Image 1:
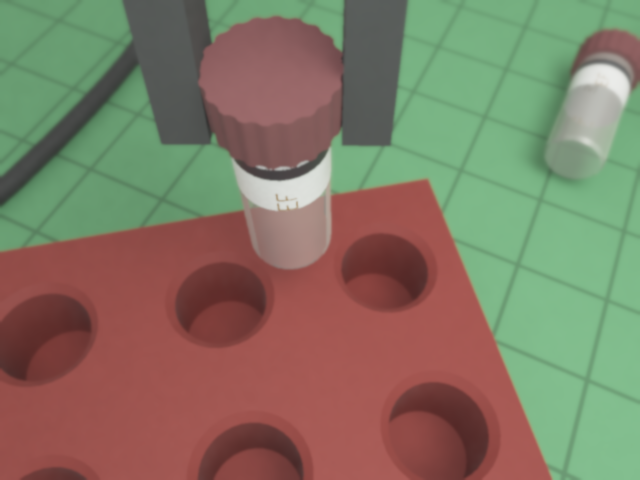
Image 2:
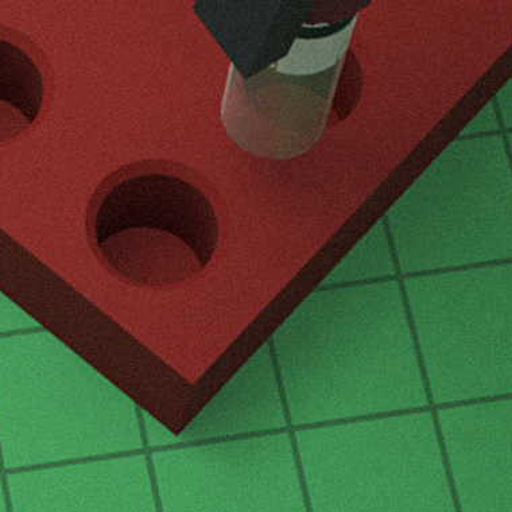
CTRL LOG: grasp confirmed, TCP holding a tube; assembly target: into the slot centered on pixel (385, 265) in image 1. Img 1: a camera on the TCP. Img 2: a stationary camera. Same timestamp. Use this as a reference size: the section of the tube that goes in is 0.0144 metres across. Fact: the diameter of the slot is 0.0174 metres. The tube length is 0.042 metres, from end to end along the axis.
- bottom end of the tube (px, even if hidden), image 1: [291, 235]
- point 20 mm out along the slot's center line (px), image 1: [399, 206]
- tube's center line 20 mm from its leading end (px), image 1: [283, 172]
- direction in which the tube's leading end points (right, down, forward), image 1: [0.01, 0.48, 0.88]
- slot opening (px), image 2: [158, 224]
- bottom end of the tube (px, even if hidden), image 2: [272, 118]
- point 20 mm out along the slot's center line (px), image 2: [173, 157]
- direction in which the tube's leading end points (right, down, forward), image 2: [-0.02, 0.42, 0.91]
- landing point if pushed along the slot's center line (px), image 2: [261, 155]
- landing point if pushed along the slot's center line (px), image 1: [291, 266]

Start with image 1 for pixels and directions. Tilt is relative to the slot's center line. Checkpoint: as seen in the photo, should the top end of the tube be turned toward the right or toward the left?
right

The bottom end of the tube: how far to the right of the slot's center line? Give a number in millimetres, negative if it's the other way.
-18.3

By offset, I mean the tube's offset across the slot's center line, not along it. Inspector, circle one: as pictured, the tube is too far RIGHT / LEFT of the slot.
Left

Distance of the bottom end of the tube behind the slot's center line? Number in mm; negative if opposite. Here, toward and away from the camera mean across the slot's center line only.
-2.6

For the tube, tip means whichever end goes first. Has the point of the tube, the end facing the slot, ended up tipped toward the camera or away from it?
Away from it

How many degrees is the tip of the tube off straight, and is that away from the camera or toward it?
4°, away from the camera

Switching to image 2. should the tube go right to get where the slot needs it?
no

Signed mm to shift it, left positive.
11.5 mm
